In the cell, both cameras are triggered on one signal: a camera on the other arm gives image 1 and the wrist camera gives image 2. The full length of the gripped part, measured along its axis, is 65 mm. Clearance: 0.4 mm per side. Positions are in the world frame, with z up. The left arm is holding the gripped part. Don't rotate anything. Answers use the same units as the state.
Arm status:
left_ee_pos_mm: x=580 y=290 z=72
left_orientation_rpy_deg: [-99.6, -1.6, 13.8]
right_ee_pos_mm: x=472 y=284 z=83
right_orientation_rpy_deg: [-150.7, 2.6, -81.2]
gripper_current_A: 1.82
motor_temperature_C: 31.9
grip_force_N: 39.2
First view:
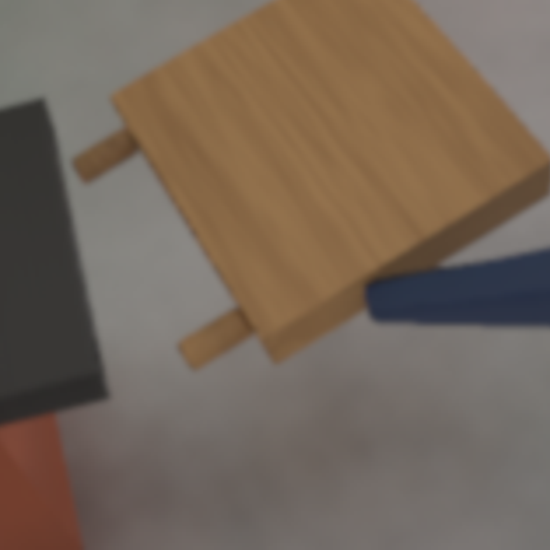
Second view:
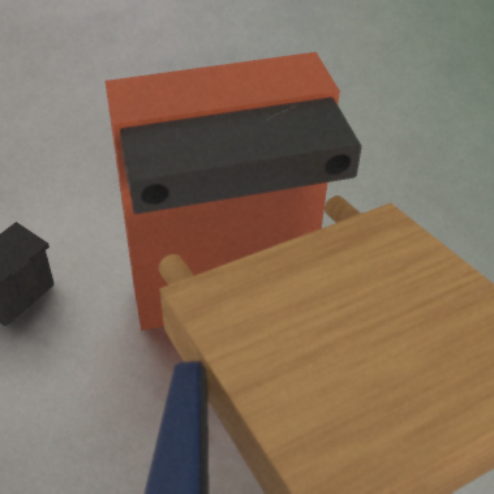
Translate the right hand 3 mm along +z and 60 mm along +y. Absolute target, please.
x=472 y=344 z=86
